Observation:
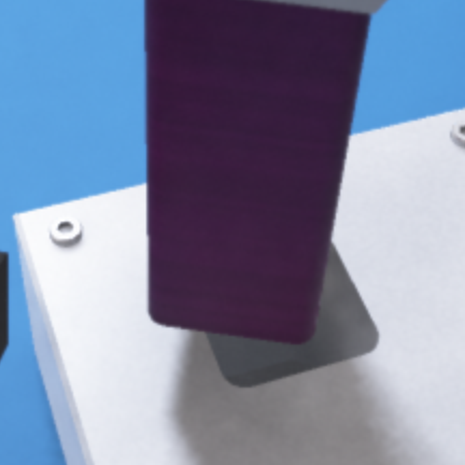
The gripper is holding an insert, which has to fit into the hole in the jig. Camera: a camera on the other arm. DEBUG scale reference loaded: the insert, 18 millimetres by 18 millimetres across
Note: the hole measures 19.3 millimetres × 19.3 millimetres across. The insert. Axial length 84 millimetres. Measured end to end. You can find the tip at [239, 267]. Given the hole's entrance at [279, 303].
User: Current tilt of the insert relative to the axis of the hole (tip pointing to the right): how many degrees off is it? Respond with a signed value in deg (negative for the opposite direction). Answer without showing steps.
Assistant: -1
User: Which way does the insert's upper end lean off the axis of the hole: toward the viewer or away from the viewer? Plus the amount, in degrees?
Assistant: 0°
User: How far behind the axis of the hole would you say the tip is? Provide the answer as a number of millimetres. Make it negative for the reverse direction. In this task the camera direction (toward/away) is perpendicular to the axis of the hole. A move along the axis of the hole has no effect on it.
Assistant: -2.7
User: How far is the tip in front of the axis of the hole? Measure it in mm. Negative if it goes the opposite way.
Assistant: 2.7
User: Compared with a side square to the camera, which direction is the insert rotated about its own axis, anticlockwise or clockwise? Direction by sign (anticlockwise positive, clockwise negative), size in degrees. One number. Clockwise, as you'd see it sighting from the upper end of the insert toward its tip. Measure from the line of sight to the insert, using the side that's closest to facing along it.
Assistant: -3
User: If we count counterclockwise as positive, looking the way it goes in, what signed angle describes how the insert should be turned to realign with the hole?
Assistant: 27°
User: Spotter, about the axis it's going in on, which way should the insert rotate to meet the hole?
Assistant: Counterclockwise
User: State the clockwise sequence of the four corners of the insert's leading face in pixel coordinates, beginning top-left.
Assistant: [172, 196], [327, 216], [313, 347], [144, 323]
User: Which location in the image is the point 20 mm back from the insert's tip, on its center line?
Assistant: [250, 143]
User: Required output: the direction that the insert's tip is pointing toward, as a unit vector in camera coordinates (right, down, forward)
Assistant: [-0.05, 0.66, 0.75]
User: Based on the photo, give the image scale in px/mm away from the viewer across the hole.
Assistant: 6.9
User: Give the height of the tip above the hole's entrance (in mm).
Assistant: 9.9
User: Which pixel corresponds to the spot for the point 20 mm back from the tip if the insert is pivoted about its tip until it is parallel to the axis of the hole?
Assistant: [248, 144]
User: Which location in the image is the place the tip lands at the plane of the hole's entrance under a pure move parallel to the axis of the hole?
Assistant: [236, 319]
